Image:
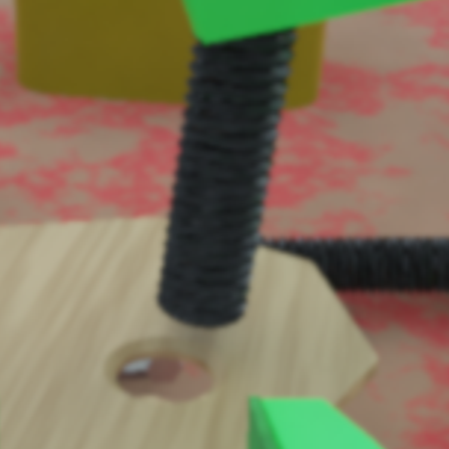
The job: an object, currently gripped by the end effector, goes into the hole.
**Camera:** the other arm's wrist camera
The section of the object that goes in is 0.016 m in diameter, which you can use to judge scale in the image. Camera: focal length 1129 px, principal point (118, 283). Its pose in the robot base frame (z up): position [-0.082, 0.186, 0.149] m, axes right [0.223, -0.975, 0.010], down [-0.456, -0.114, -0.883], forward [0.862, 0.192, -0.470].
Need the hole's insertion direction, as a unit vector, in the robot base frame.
[0.00, 0.00, -1.00]
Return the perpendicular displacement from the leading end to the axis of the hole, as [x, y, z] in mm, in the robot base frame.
[-11.3, 3.8, 0.0]
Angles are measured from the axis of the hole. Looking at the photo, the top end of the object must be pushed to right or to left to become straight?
left
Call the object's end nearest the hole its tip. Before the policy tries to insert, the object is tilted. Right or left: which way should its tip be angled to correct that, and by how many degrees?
Right, 6 degrees
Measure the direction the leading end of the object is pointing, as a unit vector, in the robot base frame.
[-0.02, 0.10, -1.00]
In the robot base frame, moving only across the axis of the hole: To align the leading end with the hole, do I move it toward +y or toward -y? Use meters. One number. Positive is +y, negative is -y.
0.0038
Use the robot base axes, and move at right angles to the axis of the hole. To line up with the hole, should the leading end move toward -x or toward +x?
-x
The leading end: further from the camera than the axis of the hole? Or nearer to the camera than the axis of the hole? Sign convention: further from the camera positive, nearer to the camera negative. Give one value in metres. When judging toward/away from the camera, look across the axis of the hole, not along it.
0.0106
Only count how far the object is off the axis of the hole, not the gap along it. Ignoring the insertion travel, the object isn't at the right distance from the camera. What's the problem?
It's too far from the camera.
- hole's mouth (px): (165, 368)
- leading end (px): (200, 307)
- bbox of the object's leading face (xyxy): [158, 286, 242, 328]
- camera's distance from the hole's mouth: 18.8 cm
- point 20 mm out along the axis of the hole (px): (168, 260)
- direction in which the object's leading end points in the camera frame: [-0.11, 0.88, 0.47]
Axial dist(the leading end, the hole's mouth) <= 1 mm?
no
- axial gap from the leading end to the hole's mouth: 0.0060 m
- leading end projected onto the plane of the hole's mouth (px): (198, 337)
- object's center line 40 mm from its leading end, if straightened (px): (212, 80)
